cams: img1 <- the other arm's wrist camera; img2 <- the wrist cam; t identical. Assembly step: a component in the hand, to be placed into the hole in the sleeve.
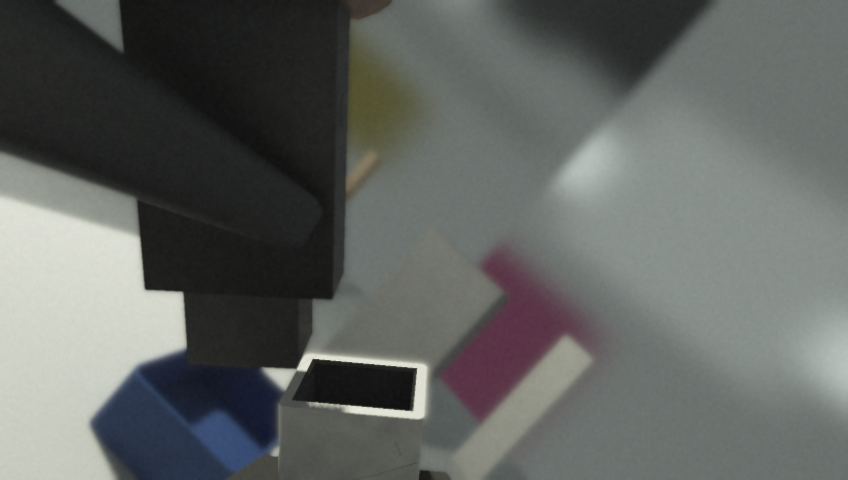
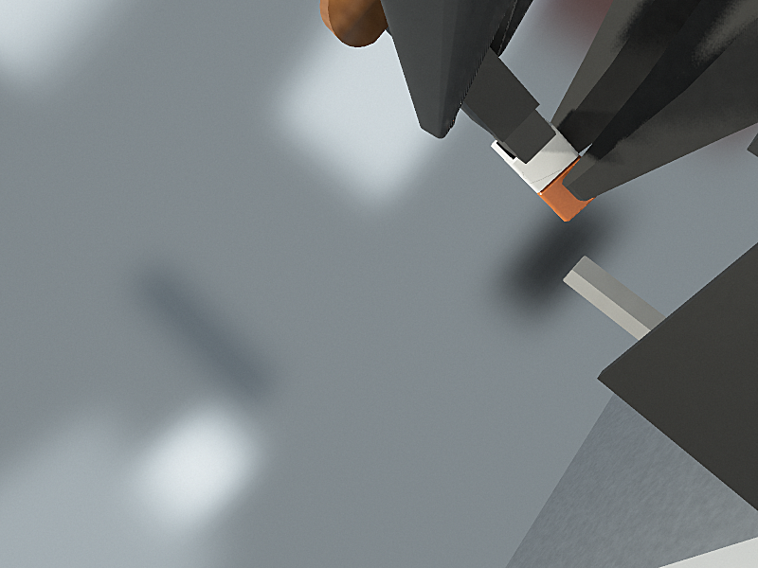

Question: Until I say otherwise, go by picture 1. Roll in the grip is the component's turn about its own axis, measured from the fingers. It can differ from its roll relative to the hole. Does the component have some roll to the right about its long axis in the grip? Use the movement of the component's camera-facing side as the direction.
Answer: no
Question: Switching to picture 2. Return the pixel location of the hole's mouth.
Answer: [519, 135]
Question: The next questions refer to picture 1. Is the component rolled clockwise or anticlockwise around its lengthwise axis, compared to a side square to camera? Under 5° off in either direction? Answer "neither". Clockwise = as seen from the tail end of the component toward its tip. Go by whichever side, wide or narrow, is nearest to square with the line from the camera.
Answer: clockwise
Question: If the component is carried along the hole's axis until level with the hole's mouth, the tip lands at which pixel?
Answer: [254, 373]
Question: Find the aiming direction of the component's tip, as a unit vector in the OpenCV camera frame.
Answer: [-0.06, 0.96, 0.26]
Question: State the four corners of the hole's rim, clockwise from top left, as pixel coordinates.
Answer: [315, 360], [414, 369], [409, 409], [296, 398]
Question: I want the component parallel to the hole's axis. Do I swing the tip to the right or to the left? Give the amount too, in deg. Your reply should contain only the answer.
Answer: 1.0° left
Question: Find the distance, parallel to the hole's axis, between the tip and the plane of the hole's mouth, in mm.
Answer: 3.4 mm
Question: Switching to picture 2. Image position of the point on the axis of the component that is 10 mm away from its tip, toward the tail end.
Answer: [502, 112]
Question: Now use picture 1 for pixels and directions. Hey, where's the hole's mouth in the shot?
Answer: [359, 383]
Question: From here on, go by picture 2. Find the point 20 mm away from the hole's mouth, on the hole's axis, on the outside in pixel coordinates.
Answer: [468, 80]
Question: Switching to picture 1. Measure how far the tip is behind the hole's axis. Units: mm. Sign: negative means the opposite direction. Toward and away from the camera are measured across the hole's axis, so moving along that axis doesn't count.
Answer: 3.5
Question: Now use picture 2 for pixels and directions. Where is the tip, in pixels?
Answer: [529, 142]
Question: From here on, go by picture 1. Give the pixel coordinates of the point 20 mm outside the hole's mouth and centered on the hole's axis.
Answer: [366, 240]
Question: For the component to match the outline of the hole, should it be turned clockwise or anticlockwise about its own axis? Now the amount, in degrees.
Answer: 3.0° clockwise
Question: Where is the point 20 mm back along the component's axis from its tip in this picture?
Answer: [250, 204]
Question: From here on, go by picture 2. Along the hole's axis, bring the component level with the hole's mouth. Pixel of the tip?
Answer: [538, 151]
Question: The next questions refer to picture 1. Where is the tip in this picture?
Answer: [254, 350]
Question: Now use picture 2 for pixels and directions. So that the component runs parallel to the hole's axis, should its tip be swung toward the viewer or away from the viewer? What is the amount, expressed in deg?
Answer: 1.0° toward
